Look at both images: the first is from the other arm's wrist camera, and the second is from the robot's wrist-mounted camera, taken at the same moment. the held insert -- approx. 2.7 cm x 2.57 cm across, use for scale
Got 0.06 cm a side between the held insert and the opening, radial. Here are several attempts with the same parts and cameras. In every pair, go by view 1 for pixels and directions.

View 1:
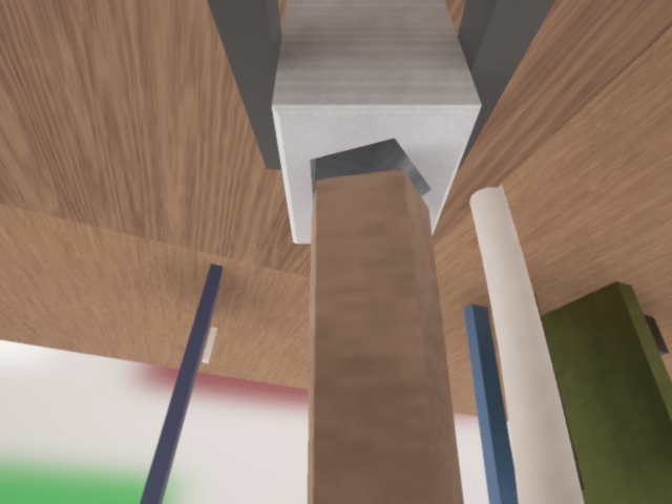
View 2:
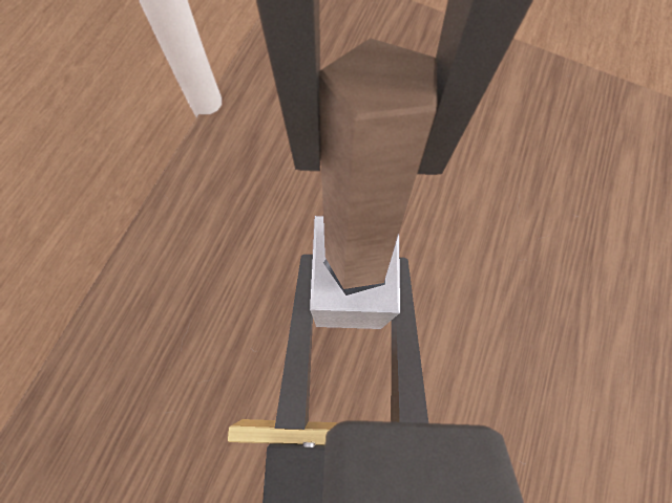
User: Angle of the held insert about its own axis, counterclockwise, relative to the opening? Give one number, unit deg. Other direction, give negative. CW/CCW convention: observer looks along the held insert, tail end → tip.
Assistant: -6

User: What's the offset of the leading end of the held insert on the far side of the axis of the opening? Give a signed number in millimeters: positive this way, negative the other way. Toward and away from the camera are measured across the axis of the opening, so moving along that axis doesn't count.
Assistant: -0.5

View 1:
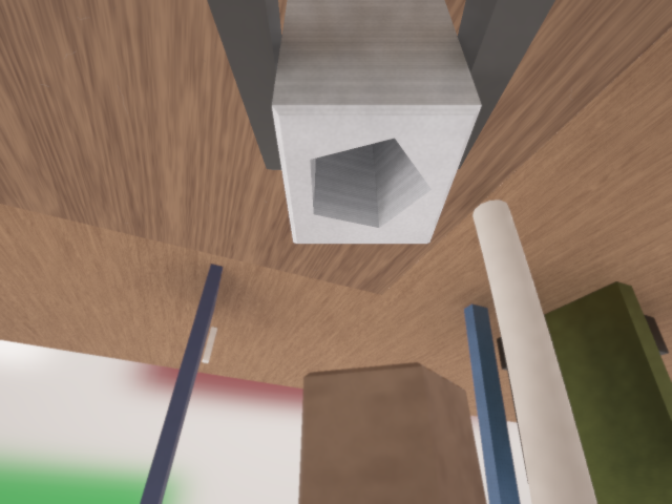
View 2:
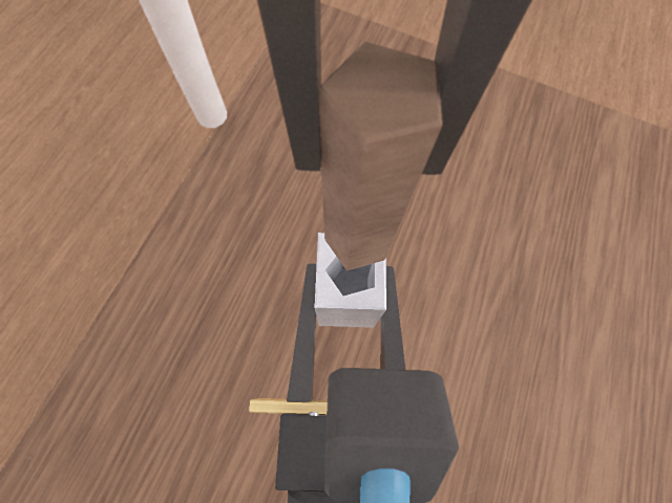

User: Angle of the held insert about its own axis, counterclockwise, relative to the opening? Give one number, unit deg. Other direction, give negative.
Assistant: 0

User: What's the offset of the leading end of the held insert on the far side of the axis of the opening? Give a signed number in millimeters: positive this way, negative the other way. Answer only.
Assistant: 0.0

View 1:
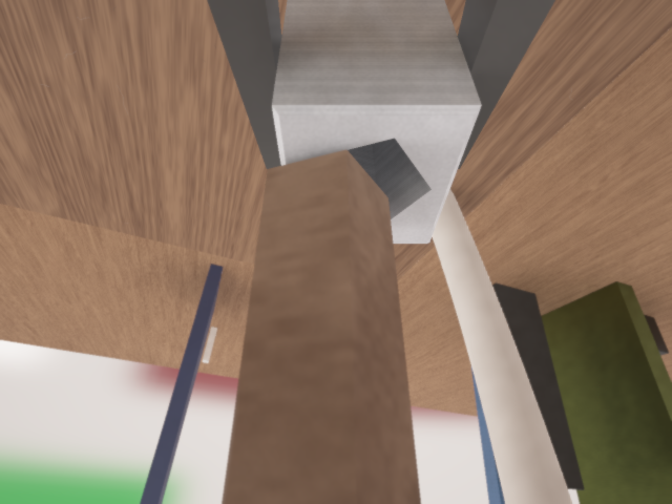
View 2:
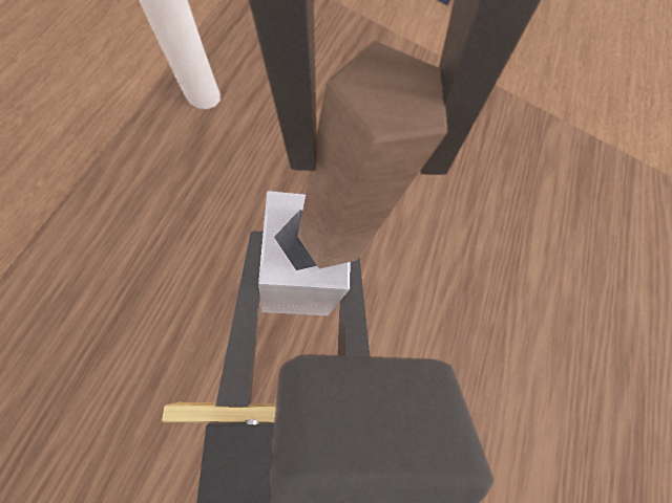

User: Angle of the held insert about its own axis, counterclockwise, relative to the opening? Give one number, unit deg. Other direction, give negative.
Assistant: -1

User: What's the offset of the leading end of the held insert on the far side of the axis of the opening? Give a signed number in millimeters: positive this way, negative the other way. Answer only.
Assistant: -0.5
